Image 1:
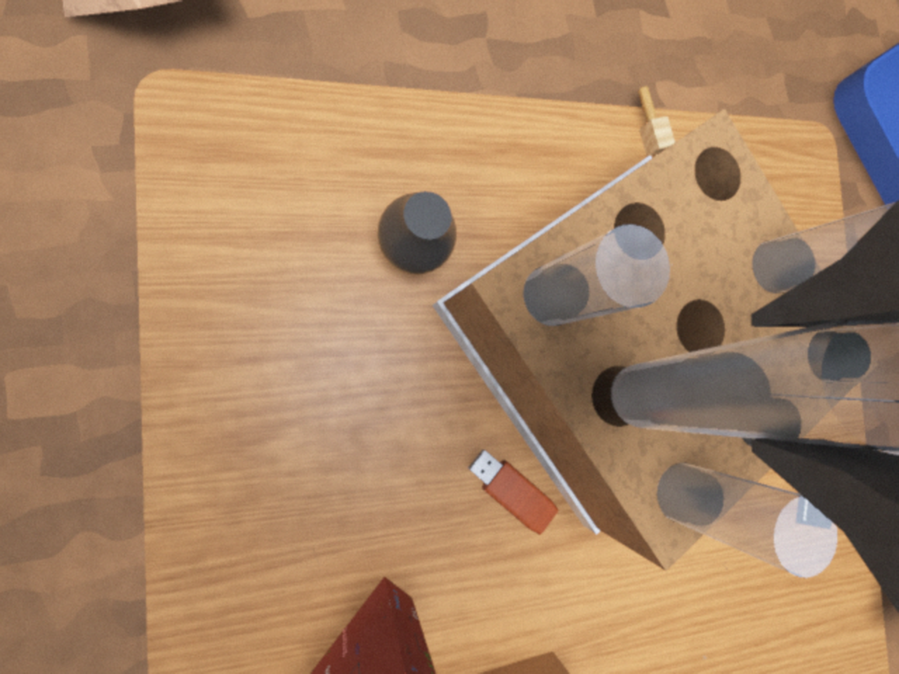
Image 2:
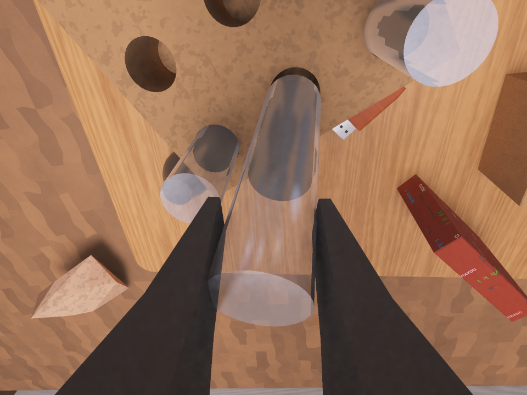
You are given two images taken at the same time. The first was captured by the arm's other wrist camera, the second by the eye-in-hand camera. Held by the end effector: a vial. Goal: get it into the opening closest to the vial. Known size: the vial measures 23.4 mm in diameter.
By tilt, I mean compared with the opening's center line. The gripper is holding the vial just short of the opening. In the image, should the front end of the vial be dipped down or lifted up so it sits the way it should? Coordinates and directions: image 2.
down
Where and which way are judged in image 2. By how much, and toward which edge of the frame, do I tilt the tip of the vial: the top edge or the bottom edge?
11° toward the bottom edge
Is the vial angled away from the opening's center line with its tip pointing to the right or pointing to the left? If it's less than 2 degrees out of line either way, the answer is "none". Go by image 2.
right
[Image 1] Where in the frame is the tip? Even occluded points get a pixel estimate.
(641, 395)
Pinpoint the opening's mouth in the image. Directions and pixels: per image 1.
(619, 396)
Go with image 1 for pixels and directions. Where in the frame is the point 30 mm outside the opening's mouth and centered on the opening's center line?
(671, 400)
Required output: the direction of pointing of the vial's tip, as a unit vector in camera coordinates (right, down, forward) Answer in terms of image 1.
[-0.04, 0.14, 0.99]
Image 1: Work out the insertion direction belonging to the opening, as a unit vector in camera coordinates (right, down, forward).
[-0.23, 0.06, 0.97]
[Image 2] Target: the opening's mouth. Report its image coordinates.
(294, 94)
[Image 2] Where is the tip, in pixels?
(293, 101)
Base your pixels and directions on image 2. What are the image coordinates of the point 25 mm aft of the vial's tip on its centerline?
(287, 131)
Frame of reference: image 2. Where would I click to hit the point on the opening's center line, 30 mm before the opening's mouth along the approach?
(295, 114)
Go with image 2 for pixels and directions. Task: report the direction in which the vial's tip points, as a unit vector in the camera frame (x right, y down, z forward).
[0.15, -0.69, 0.71]
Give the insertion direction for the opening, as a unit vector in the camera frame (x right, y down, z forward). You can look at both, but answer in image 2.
[0.07, -0.55, 0.83]
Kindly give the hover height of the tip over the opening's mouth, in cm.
1.34
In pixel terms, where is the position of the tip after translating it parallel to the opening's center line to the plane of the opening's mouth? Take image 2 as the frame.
(292, 93)
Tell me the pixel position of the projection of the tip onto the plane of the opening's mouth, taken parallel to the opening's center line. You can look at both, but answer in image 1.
(620, 394)
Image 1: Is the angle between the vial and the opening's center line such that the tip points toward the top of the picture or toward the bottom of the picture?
down
